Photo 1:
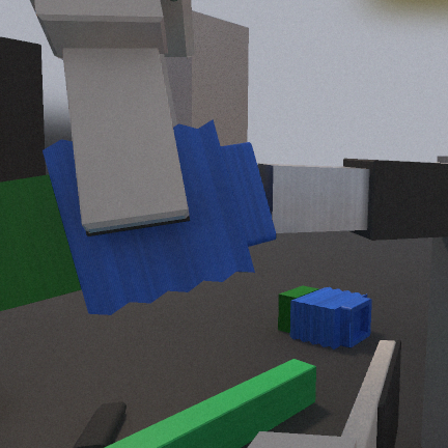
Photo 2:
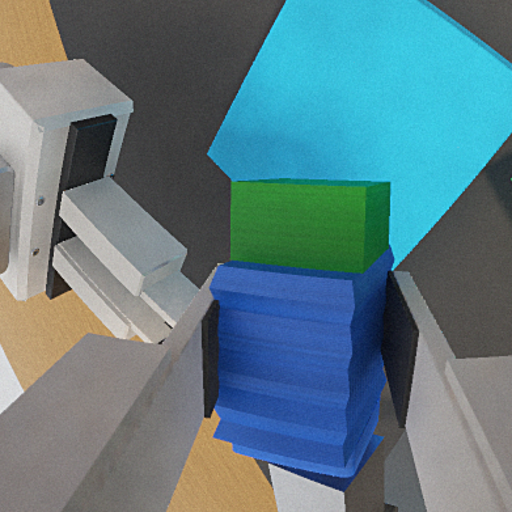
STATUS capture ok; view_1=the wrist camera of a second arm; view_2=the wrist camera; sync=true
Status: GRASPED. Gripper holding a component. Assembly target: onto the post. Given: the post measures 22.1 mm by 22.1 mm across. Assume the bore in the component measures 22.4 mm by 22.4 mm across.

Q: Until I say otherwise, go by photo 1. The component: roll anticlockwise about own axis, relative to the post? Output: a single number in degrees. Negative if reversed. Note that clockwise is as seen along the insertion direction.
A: 13
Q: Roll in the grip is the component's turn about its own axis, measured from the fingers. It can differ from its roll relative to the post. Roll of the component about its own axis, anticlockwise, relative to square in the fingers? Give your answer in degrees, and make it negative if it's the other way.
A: -18
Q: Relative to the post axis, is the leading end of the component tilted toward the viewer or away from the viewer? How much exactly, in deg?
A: toward, 1°
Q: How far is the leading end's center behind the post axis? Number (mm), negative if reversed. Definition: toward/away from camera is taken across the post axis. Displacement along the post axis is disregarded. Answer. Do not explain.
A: -5
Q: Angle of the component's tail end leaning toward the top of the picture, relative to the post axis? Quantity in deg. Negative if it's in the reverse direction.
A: -13
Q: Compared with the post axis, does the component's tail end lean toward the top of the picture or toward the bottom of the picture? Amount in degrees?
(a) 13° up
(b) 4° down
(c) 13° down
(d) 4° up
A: c
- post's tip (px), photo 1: (264, 196)
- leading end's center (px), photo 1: (255, 196)
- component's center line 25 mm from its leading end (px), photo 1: (172, 214)
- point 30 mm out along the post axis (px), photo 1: (165, 196)
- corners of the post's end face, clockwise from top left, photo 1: (257, 163), (273, 165), (272, 233), (256, 223)
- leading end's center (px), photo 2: (309, 436)
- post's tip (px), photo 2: (327, 451)
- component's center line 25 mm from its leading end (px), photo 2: (312, 352)
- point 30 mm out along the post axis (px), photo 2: (318, 363)
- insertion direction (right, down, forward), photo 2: [0.10, 0.99, 0.14]
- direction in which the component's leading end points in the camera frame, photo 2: [-0.02, 1.00, -0.05]
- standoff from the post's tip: 4 mm
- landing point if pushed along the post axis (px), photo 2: (310, 446)
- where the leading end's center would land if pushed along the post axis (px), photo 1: (267, 196)
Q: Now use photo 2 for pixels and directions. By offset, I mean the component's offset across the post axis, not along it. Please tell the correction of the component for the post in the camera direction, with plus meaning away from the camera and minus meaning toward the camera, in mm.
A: -2 mm
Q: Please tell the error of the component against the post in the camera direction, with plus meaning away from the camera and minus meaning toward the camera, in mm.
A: +2 mm
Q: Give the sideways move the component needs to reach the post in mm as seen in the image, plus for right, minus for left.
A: +4 mm
